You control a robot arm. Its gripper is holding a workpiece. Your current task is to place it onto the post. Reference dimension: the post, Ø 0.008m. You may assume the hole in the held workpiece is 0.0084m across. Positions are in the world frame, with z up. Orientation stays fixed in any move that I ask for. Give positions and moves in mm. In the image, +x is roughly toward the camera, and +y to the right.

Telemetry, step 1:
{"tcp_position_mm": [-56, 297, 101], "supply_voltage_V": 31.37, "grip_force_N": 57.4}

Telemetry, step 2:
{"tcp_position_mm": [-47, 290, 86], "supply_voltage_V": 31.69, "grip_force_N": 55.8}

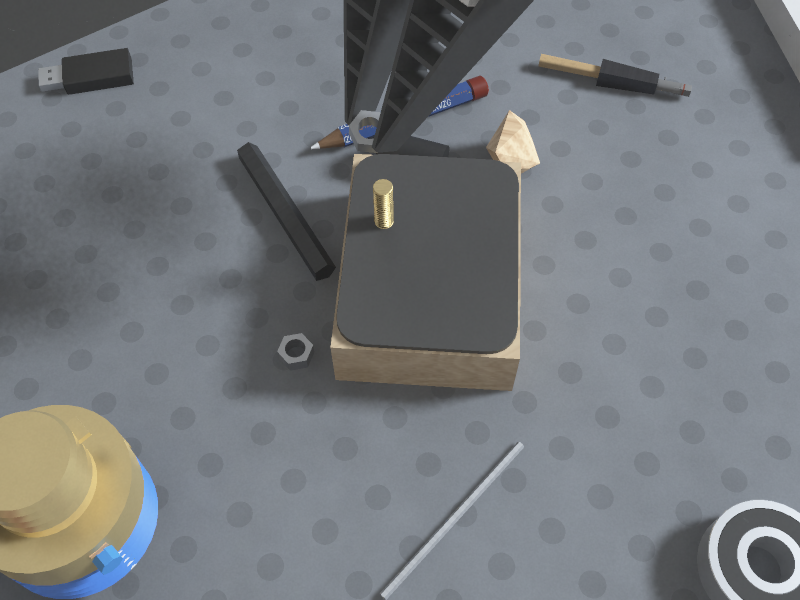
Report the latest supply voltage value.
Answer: 31.69 V
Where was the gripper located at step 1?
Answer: [-56, 297, 101]
